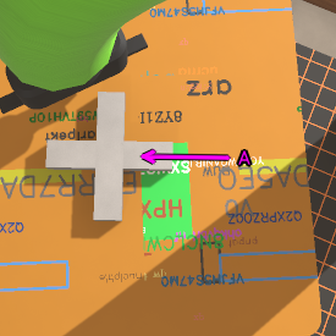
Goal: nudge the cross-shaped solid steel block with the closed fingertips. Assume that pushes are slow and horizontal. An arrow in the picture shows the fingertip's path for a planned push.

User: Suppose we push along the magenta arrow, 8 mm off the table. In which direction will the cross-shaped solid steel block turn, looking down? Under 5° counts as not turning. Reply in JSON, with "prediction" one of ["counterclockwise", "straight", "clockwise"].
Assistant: {"prediction": "straight"}
